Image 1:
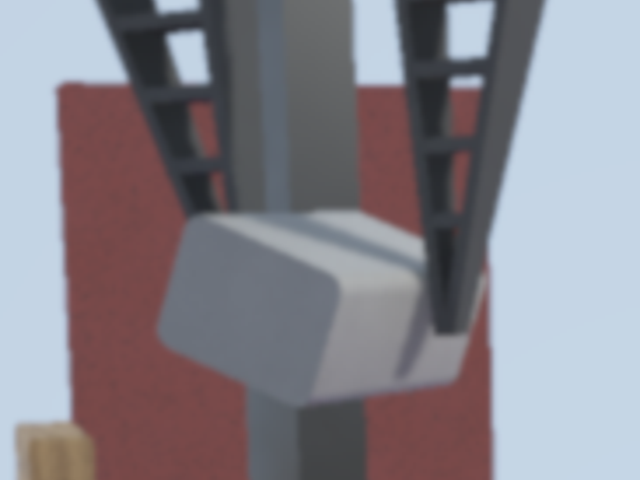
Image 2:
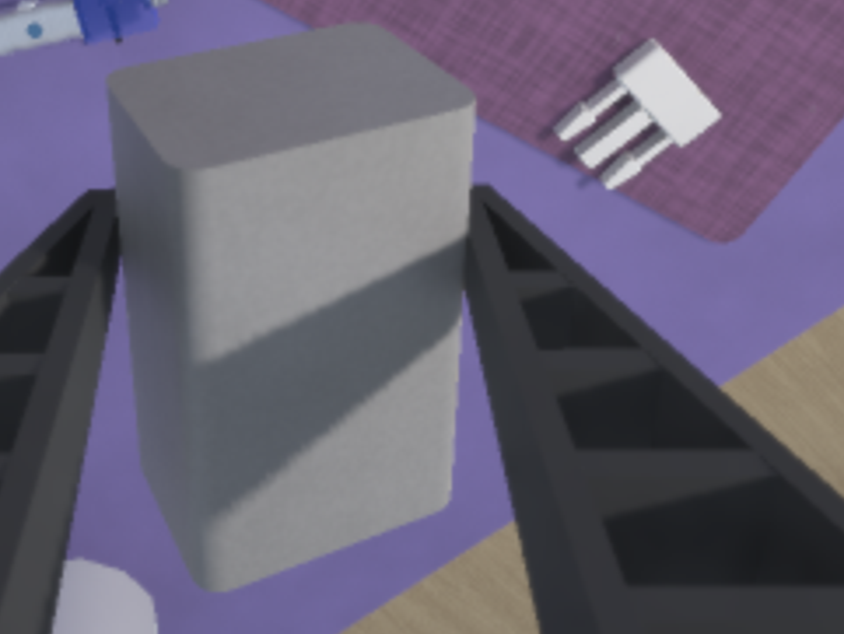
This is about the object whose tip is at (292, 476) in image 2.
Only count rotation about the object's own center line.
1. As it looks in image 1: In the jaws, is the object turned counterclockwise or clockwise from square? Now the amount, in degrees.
24° clockwise

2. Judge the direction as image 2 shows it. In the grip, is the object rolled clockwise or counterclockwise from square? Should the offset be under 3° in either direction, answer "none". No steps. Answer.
Counterclockwise

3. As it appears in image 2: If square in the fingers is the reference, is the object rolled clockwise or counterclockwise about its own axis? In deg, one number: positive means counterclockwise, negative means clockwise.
24
